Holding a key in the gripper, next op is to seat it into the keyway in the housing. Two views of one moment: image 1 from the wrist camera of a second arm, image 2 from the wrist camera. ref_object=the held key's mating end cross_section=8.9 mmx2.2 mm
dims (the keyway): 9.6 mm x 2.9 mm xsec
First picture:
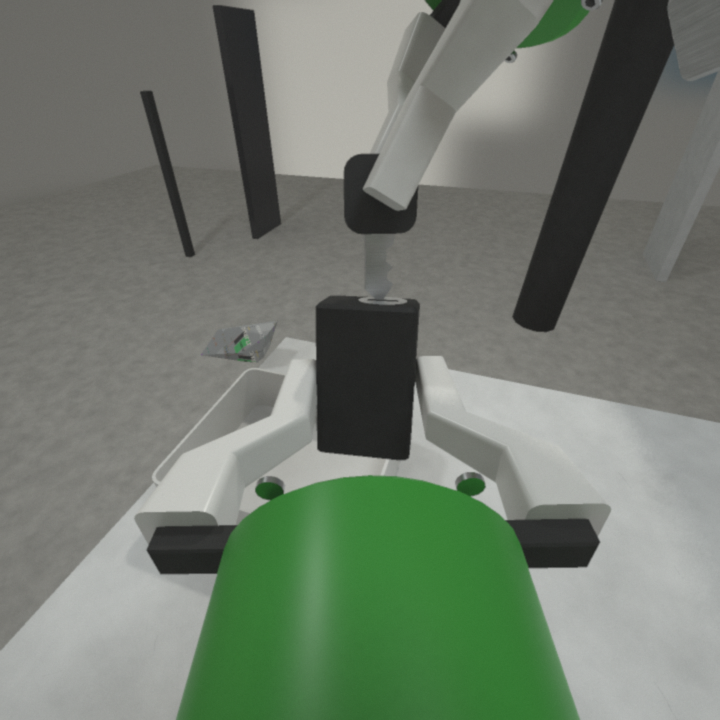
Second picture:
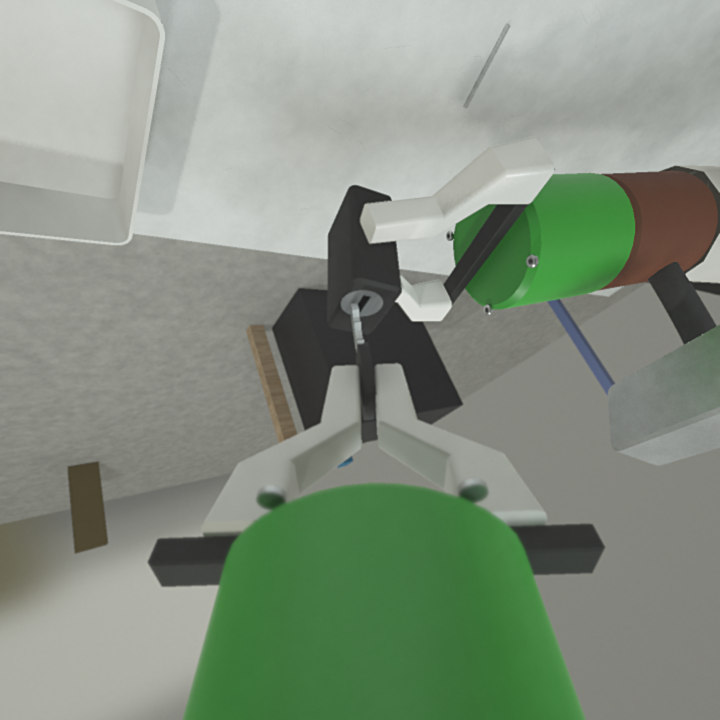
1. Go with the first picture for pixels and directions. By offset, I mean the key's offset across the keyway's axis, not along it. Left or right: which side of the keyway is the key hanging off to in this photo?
left
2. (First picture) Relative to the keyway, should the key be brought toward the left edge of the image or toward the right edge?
It should be brought toward the right edge.
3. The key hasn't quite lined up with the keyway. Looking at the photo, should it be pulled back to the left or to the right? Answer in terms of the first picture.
It should be pulled back to the right.
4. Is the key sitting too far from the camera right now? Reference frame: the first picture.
Yes
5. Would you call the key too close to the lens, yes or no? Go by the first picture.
No
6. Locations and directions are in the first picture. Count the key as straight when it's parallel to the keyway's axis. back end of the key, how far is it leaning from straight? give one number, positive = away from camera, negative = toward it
-6°
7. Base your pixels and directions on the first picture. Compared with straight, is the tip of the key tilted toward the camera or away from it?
The tip is tilted 6° away from the camera.
